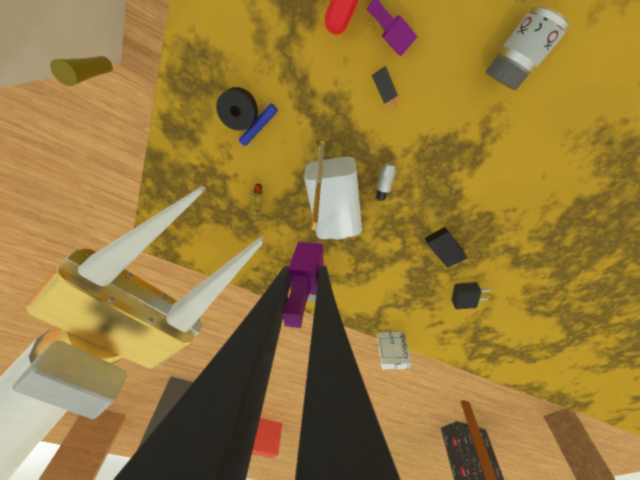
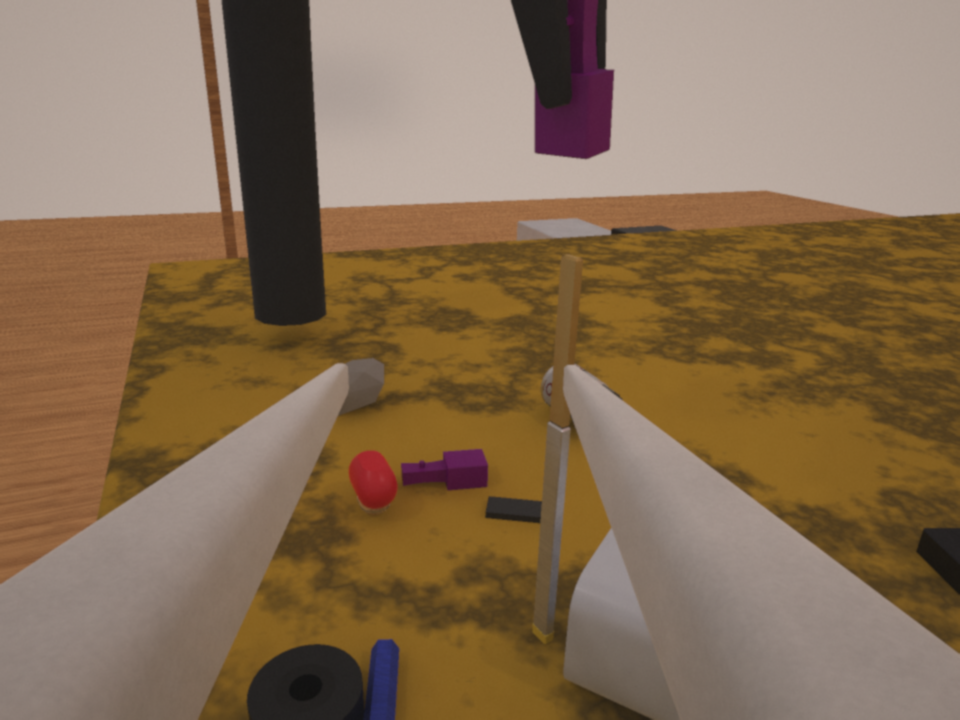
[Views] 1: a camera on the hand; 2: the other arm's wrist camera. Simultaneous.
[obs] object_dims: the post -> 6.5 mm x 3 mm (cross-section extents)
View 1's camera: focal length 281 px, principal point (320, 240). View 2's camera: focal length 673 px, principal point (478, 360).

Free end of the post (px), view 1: (314, 226)
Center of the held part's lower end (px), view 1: (311, 254)
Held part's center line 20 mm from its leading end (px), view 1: (303, 281)
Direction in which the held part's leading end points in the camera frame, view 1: [0.17, -0.63, 0.75]
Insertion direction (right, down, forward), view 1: [0.04, -0.62, 0.78]
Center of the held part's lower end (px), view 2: (572, 151)
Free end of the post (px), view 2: (572, 256)
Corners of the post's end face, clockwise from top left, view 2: (561, 254), (568, 253), (582, 257), (575, 259)
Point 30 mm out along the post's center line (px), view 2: (580, 151)
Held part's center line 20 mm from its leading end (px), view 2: (574, 75)
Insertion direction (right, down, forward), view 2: [-0.02, 0.93, 0.38]
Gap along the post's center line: 0.0297 m
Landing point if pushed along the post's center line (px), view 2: (564, 254)
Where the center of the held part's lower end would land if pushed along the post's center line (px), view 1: (314, 223)

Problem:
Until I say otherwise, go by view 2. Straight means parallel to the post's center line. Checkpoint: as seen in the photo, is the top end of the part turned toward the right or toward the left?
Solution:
left

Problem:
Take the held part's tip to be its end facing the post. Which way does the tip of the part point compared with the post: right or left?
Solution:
Right

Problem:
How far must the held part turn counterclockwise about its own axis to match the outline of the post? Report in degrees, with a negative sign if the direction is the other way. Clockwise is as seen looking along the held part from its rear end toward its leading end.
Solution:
-18

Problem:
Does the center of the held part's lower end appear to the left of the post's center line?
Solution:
Yes

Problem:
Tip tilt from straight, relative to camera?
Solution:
7° away from the camera.

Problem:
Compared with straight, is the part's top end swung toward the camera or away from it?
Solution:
The top end is swung toward the camera.

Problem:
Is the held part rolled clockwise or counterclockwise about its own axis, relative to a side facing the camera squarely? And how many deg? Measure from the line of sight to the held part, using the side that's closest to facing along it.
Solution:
Clockwise, 30°

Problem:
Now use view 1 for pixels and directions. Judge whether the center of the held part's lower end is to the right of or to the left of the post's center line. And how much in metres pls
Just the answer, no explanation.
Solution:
Left, 0.0003 m
